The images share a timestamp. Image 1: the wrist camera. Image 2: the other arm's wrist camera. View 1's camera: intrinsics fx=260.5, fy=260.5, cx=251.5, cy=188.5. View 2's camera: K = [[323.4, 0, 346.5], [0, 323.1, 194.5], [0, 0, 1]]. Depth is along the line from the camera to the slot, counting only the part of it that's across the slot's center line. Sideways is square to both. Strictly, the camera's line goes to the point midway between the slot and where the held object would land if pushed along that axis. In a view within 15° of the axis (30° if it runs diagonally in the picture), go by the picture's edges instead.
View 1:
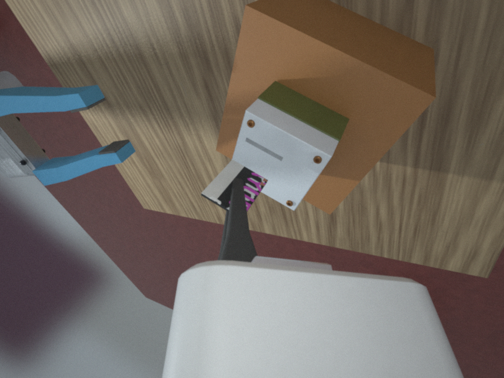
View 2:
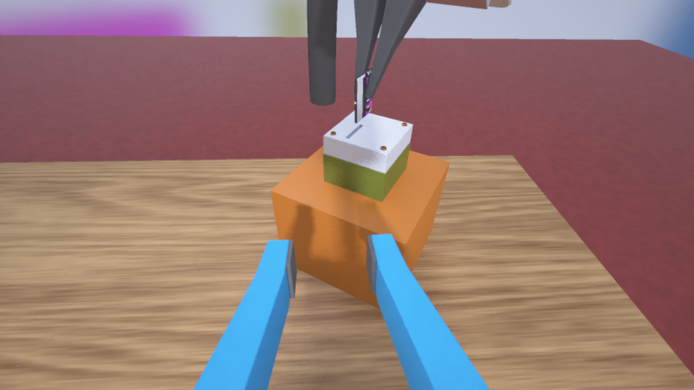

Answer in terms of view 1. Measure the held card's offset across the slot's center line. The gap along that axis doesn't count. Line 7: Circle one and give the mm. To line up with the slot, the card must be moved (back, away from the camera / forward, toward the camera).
Forward, toward the camera, 6.9 mm
